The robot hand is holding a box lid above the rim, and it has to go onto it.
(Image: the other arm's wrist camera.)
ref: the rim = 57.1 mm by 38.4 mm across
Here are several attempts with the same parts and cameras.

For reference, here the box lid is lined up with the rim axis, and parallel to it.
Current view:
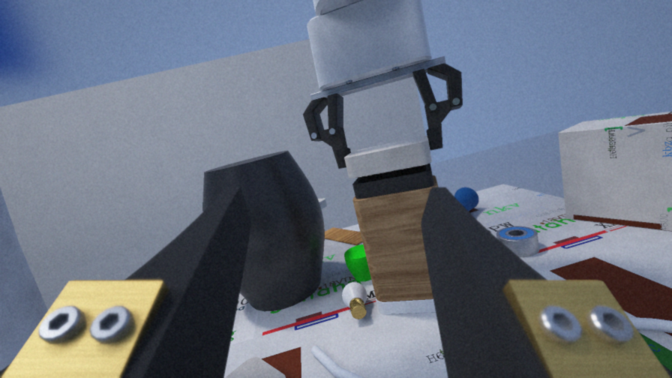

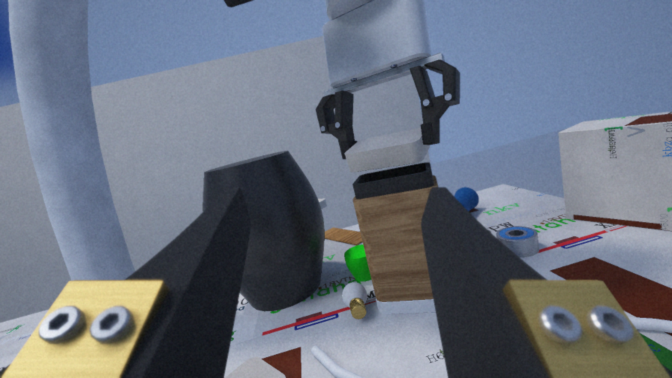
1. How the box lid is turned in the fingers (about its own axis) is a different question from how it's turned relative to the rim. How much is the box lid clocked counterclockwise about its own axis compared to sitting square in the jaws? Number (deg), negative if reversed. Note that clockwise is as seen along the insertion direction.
3
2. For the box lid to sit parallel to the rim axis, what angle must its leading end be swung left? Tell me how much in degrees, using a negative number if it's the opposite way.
2
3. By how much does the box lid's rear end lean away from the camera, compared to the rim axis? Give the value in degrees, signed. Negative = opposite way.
-8
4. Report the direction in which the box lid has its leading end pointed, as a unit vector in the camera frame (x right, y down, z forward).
[0.29, 0.90, 0.33]

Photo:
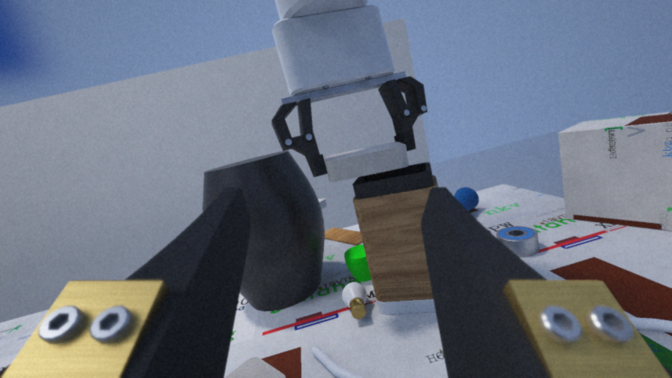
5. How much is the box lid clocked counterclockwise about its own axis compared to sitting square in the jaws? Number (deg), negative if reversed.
-16
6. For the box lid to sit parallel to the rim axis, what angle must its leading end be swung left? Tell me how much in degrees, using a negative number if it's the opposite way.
-2
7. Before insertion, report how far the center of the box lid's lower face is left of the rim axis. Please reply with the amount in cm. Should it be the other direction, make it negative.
1.83
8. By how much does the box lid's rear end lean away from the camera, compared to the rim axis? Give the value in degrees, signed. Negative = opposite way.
0
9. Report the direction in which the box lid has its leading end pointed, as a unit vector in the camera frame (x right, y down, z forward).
[0.20, 0.96, 0.21]

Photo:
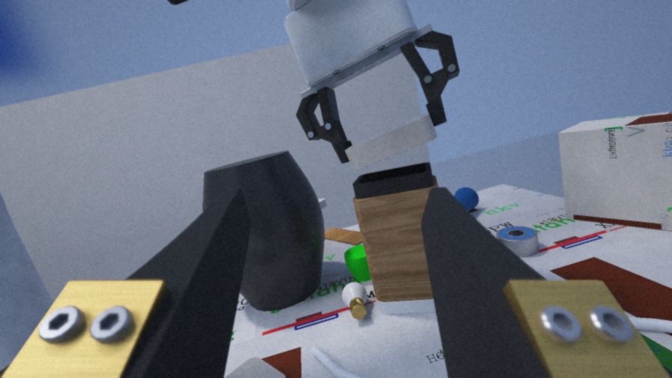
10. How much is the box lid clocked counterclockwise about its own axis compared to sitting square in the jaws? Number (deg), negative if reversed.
1
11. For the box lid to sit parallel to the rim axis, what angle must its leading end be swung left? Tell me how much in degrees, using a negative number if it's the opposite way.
11
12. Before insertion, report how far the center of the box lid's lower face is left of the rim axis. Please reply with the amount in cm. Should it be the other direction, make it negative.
-0.55
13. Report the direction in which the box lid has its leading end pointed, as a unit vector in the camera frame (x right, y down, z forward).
[0.41, 0.90, 0.16]

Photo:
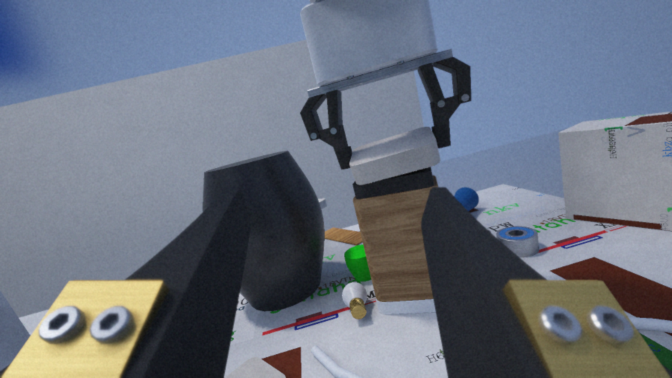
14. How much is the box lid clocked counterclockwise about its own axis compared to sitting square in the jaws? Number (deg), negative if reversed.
-1
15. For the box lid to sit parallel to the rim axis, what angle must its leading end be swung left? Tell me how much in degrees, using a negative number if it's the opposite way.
5
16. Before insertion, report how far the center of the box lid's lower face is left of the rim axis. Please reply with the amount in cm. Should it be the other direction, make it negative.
-0.44
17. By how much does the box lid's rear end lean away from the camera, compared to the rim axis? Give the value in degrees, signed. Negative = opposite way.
-12
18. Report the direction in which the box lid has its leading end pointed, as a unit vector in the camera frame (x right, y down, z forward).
[0.34, 0.86, 0.38]

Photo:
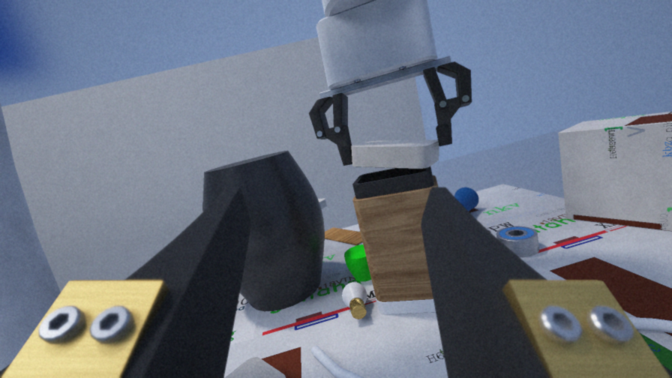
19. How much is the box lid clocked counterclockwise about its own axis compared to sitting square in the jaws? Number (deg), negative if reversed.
-17
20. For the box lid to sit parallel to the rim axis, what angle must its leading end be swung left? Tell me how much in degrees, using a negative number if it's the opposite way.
-10
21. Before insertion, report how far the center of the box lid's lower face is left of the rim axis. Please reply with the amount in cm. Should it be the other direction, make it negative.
-0.40
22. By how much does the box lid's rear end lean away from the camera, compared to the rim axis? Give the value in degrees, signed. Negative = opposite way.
-1
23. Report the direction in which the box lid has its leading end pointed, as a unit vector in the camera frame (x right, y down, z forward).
[0.07, 0.97, 0.24]

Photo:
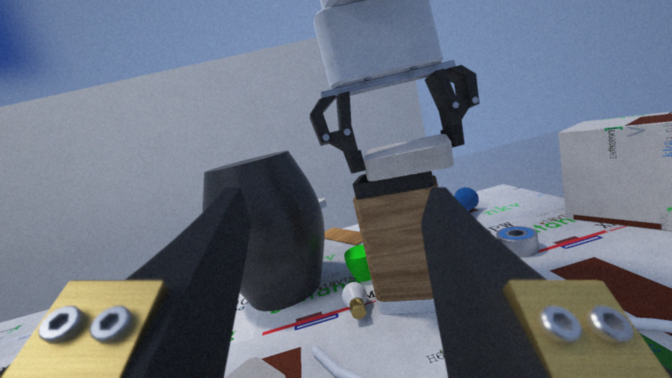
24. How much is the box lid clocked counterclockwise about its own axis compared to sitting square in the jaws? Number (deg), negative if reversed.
-22
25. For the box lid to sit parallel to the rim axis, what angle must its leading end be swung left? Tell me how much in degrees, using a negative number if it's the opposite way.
0
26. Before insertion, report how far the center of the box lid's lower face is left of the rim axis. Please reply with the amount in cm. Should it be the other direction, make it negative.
-1.32
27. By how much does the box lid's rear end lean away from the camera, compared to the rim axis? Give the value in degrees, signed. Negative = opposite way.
-5
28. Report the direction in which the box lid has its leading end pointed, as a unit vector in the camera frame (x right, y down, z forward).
[0.25, 0.93, 0.28]

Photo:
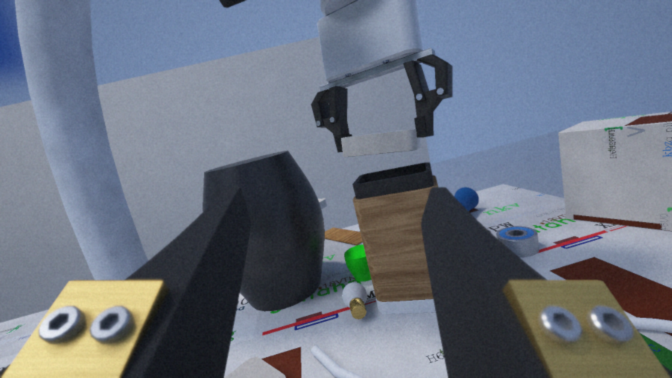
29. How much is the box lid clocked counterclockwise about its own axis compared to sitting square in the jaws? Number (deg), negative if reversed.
12
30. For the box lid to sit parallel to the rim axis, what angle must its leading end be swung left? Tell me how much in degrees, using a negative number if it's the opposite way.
-6
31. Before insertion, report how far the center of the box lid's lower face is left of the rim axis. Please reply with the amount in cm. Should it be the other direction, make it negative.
0.37
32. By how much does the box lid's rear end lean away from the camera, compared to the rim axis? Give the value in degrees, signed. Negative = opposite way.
3
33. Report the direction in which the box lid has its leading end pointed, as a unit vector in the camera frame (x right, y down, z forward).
[0.12, 0.98, 0.17]
